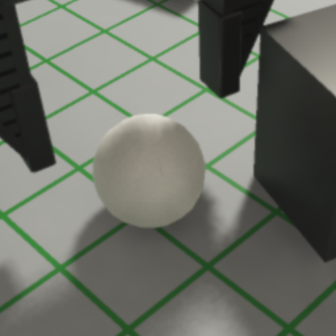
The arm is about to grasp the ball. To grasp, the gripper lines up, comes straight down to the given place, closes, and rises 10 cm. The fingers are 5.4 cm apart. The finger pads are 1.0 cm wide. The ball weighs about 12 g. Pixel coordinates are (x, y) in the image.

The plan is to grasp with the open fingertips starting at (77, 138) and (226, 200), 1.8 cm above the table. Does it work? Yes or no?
Yes
